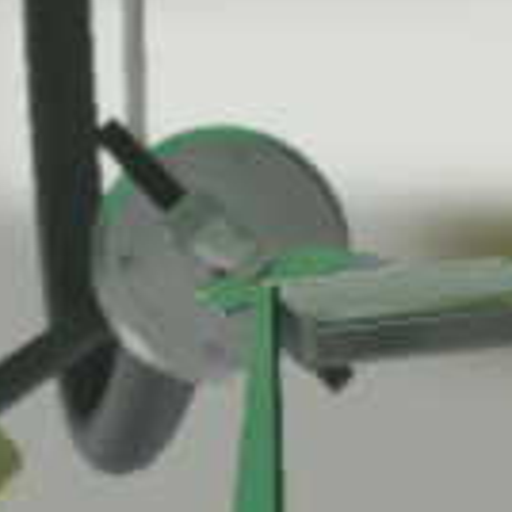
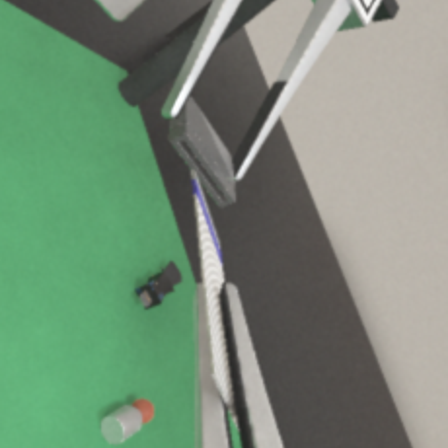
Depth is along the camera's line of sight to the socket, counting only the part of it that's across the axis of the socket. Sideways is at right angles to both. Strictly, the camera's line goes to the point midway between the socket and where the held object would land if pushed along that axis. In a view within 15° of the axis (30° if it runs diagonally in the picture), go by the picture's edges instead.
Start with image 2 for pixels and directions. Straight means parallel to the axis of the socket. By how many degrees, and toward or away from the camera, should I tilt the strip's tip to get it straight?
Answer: 3 degrees, toward the camera.
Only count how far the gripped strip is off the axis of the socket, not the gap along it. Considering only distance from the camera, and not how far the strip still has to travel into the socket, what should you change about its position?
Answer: Move it farther from the camera
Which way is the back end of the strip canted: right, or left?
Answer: It's canted right.
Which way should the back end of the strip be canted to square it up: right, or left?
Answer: It should be canted left.
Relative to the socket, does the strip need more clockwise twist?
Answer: No.
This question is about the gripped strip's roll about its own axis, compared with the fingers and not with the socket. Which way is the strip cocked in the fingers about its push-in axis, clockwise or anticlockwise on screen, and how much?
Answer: anticlockwise, 23°
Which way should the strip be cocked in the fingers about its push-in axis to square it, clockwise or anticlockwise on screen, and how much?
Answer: clockwise, 23°
